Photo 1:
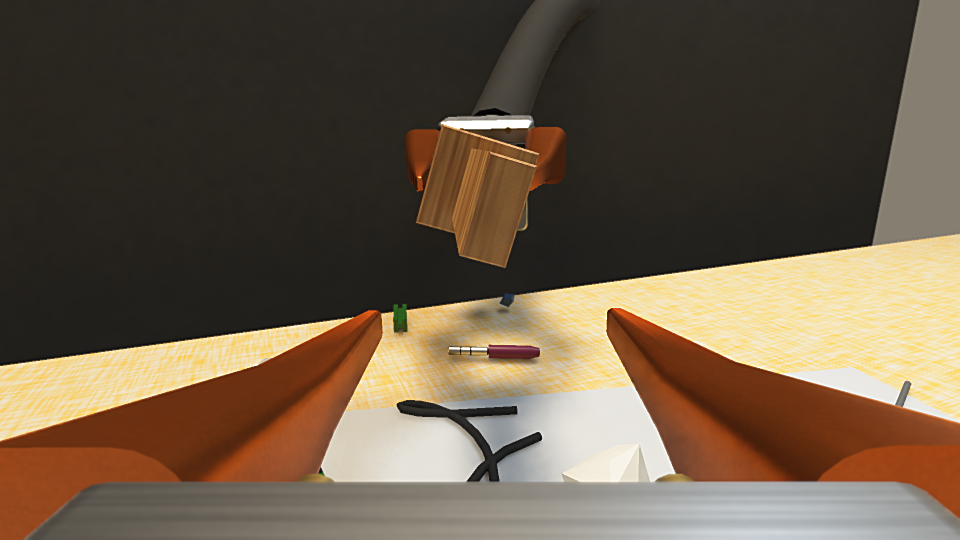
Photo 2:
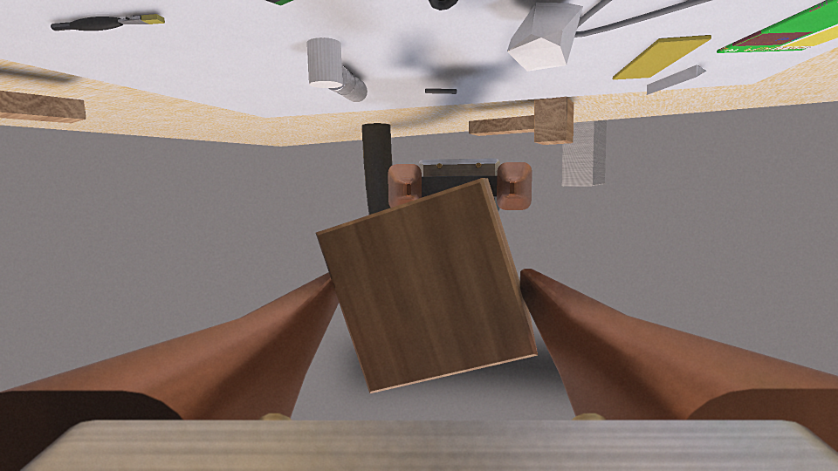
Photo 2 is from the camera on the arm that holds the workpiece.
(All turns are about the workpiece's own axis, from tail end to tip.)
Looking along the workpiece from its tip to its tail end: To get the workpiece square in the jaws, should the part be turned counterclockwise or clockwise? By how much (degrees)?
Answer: Counterclockwise, 17°
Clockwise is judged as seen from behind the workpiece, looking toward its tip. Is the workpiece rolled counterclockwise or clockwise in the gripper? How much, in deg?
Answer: Counterclockwise, 17°
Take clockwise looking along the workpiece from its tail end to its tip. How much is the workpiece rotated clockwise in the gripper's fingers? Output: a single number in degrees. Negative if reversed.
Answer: -17
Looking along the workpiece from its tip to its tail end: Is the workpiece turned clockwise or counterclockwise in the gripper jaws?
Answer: Clockwise
